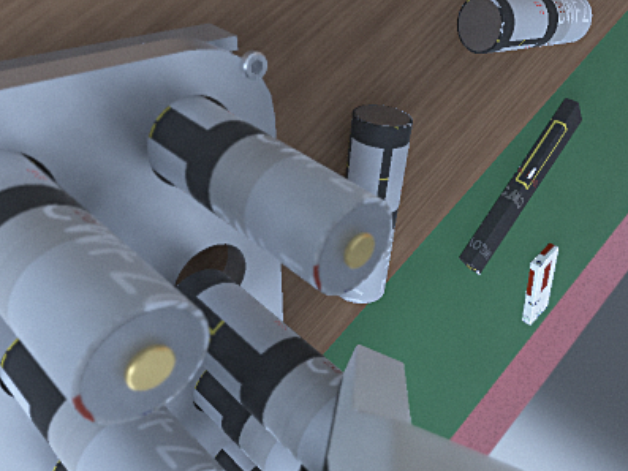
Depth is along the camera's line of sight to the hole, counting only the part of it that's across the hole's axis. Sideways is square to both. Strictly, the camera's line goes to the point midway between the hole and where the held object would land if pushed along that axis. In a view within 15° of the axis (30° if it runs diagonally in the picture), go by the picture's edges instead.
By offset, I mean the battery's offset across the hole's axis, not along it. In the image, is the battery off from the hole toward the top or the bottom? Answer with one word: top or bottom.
bottom
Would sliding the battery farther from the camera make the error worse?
No
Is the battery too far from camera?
No
